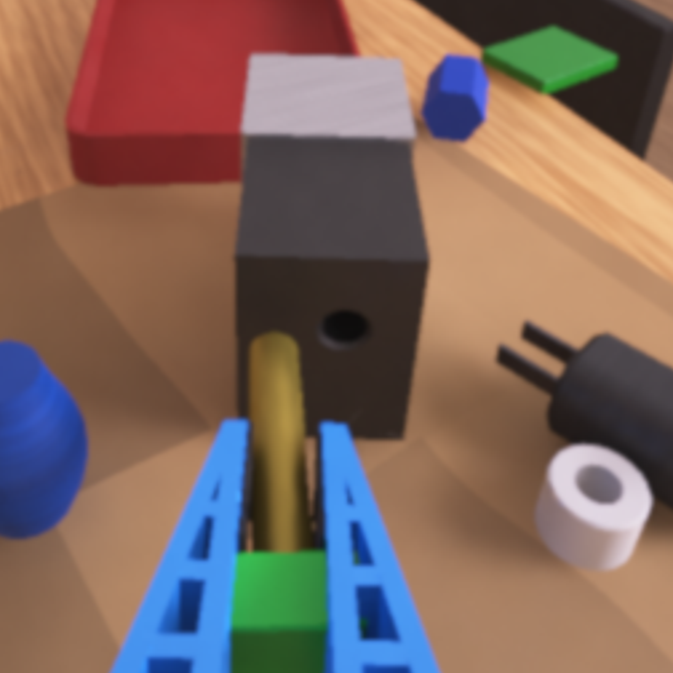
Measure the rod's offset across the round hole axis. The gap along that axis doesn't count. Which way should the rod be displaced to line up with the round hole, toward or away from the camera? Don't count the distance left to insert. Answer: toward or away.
away
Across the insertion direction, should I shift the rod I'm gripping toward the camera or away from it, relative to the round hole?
I should shift it away from the camera.
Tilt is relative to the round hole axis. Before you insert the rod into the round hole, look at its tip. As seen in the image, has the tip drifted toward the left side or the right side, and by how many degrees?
The left side, 4 degrees
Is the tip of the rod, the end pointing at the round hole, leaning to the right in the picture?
No
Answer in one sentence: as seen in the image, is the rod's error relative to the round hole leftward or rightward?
Its error is leftward.
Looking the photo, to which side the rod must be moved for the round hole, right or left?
Right
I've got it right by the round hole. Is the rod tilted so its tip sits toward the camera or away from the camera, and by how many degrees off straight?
Tip away from the camera, 7°
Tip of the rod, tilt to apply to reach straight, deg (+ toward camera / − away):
7°
